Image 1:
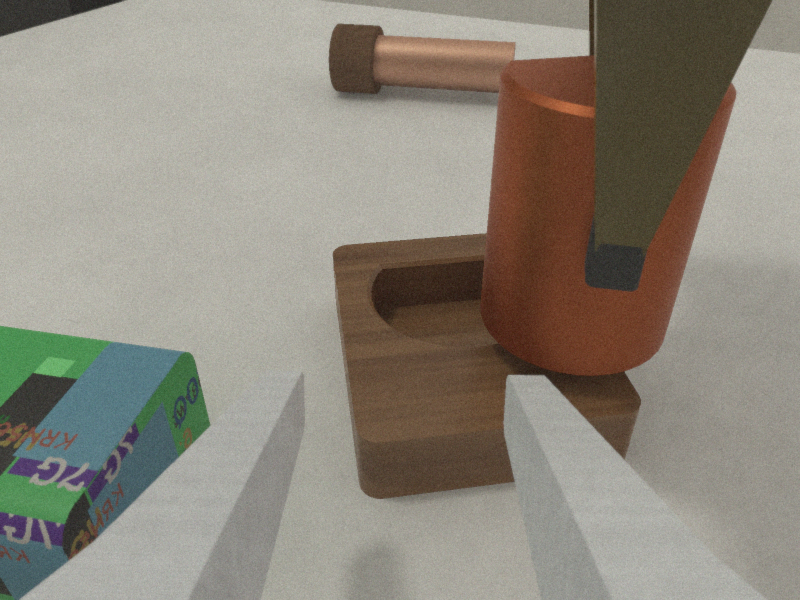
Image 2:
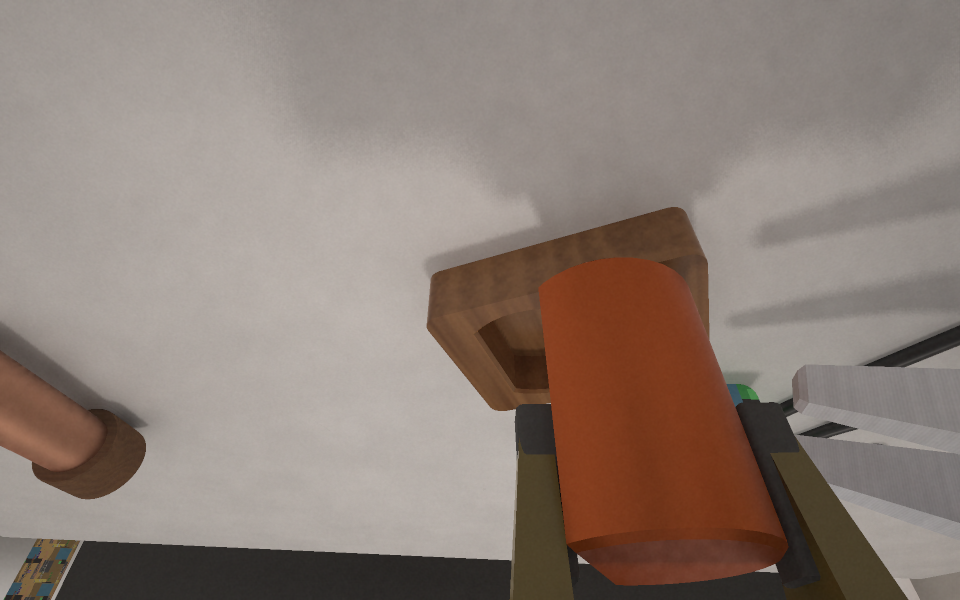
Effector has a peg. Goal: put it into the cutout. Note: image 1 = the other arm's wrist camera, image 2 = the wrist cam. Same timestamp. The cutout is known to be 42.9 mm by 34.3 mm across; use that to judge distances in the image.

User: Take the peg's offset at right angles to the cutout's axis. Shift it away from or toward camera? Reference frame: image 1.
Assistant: Away
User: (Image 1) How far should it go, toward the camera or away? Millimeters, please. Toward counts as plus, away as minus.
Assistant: -13 mm
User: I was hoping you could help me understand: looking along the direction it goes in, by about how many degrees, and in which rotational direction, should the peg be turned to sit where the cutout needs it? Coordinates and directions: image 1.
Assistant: 2° clockwise
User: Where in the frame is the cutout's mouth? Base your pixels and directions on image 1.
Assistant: (457, 288)
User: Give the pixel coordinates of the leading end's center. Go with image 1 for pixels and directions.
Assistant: (569, 318)
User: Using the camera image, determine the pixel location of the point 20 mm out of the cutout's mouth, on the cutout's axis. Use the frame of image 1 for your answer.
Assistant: (461, 217)
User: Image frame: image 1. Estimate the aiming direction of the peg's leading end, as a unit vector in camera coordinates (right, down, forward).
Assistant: [0.00, 0.81, 0.58]
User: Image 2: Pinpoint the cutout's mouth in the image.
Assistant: (539, 356)
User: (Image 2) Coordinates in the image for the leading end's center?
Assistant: (603, 312)
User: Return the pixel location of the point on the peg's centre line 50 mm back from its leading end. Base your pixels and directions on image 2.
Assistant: (652, 536)
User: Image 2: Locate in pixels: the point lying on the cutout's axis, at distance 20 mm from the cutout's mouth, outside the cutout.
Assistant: (546, 419)
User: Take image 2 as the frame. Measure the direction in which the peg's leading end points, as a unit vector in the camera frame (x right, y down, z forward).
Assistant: [0.00, -0.77, 0.64]
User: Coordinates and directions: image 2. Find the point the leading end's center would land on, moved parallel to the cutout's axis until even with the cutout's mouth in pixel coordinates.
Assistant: (600, 297)
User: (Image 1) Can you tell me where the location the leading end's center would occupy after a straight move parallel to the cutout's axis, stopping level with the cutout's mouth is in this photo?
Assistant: (566, 334)
